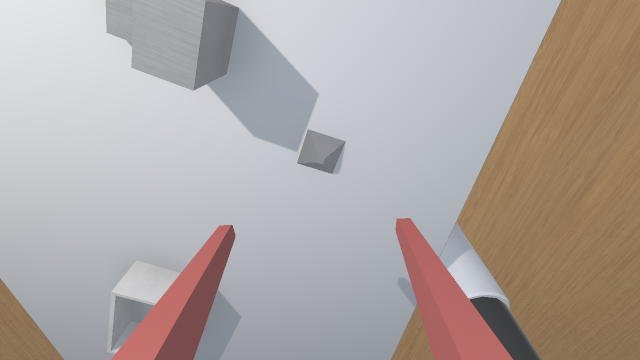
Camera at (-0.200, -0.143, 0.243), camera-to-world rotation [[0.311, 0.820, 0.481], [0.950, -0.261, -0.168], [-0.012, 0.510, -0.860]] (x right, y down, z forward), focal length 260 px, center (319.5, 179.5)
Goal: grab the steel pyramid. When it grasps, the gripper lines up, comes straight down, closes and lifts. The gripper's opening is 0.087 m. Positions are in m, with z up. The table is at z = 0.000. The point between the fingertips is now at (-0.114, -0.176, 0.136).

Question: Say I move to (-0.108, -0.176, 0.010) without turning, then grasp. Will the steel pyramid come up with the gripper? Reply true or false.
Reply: false
